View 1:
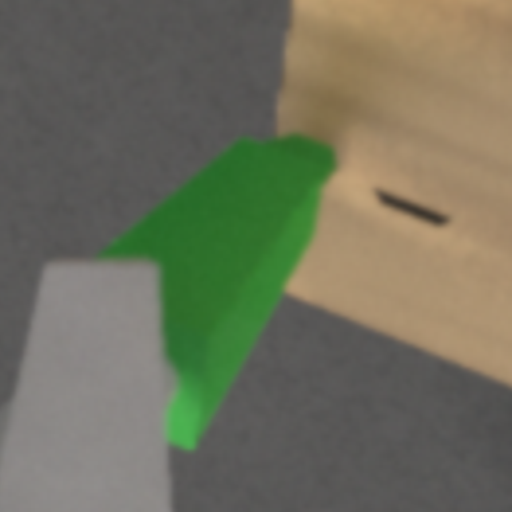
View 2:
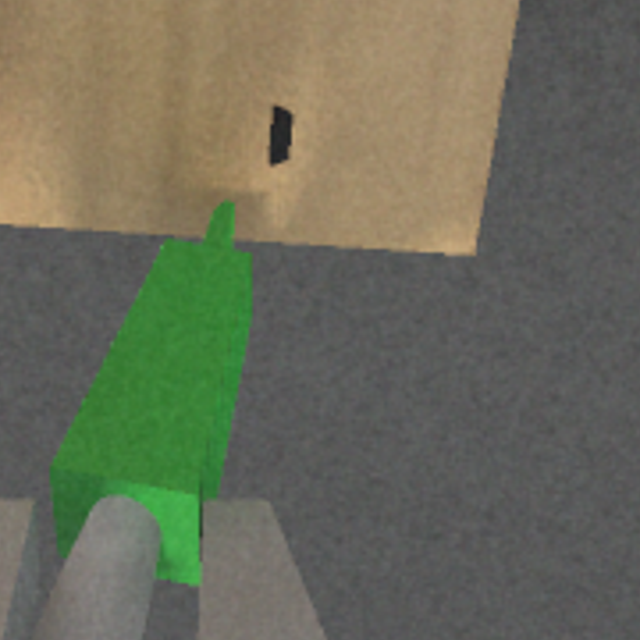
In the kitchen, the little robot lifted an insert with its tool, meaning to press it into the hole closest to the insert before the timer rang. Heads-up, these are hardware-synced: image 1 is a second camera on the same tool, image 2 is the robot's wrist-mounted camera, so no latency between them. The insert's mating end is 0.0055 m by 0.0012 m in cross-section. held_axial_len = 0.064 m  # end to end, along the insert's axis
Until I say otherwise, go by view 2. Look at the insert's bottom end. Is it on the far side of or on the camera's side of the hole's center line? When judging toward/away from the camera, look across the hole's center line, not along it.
far side
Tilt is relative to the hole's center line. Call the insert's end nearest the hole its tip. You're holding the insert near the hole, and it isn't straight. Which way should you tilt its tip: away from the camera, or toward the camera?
away
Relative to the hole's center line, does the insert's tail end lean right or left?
left
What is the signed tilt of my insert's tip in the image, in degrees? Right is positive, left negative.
11°
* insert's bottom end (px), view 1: x=315, y=142
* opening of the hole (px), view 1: x=411, y=209
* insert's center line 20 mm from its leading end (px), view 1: x=178, y=307
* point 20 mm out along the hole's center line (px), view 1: x=291, y=427
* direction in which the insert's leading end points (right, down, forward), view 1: [0.41, -0.50, 0.76]
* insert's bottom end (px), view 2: x=230, y=213
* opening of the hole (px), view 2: x=280, y=136
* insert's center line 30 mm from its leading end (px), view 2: x=107, y=582
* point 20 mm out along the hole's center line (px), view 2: x=272, y=367
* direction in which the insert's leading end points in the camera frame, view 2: [0.24, -0.64, 0.73]
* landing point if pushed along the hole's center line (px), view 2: x=230, y=211
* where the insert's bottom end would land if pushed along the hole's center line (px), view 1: x=316, y=140
